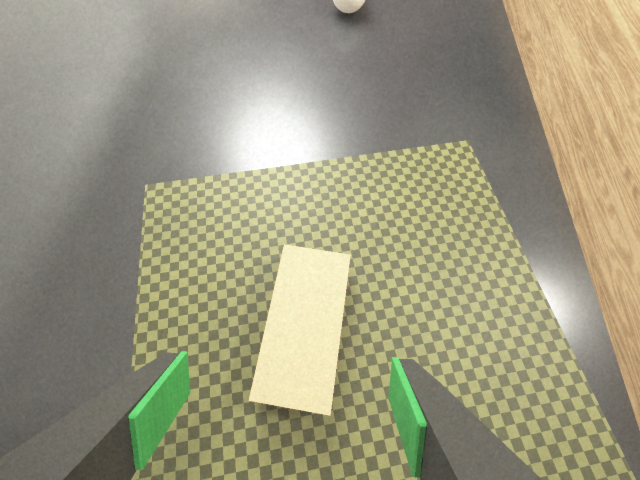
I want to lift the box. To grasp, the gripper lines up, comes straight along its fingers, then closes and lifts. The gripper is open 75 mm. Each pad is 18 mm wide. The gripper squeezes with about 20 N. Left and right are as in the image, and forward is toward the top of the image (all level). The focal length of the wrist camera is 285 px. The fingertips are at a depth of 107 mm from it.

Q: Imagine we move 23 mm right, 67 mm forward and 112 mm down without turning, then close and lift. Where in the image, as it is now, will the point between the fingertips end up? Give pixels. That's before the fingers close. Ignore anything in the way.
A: (332, 280)

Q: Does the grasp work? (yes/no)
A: no

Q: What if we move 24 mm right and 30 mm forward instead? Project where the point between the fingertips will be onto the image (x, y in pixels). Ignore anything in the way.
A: (351, 295)

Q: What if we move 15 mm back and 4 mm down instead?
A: (288, 419)
